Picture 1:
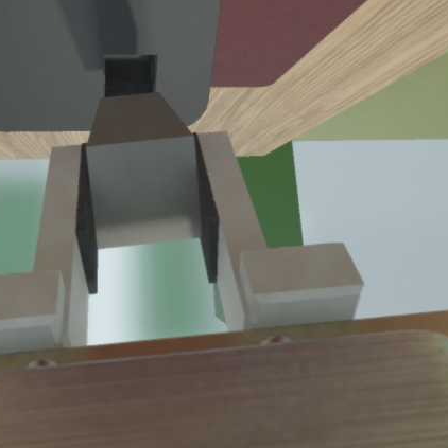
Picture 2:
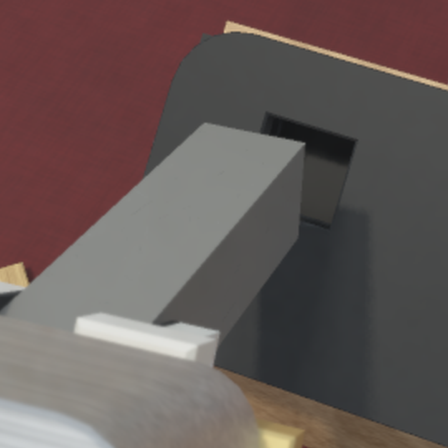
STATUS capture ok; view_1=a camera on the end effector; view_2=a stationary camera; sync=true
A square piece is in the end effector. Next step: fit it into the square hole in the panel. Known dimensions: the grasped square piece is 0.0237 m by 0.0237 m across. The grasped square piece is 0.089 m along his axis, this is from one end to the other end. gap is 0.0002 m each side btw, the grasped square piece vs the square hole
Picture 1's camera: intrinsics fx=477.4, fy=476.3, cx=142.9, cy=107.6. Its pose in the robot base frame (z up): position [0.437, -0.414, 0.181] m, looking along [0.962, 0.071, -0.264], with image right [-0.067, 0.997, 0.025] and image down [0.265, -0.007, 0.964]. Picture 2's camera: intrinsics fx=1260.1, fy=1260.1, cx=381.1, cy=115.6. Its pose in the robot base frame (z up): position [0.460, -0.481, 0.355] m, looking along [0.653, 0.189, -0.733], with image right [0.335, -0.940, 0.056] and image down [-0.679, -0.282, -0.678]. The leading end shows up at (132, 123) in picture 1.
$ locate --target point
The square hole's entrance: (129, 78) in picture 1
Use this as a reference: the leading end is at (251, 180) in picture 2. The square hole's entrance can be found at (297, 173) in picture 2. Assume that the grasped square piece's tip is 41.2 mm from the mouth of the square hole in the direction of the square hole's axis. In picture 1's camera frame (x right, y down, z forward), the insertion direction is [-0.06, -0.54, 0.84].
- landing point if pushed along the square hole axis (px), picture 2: (297, 180)
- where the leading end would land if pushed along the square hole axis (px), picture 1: (128, 74)
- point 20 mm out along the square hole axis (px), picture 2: (276, 172)
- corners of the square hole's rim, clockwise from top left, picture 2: (267, 114), (355, 141), (327, 232), (240, 204)
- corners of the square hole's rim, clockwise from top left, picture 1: (104, 55), (156, 55), (153, 99), (105, 99)

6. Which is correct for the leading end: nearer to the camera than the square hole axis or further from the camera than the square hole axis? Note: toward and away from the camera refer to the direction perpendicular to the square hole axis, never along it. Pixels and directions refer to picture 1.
nearer

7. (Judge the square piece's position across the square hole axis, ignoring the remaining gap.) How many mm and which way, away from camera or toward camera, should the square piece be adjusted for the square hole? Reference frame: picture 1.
2.0 mm away from the camera.

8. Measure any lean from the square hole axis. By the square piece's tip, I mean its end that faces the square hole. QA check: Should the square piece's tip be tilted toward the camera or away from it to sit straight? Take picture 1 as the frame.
The tip should be tilted 25° toward the camera.

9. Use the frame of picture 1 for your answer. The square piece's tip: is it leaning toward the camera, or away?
away
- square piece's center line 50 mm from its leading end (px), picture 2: (156, 287)
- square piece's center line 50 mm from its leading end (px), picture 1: (138, 152)

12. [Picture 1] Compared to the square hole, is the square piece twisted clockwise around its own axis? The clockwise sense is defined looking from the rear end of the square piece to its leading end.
no

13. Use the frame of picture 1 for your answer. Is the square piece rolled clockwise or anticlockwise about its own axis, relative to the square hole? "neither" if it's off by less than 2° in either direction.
anticlockwise
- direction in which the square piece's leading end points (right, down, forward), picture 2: [0.27, -0.36, 0.89]

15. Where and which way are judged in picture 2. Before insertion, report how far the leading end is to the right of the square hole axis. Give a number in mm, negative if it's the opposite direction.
-0.1

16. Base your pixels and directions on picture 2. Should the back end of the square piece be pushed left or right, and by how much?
Right, 6°
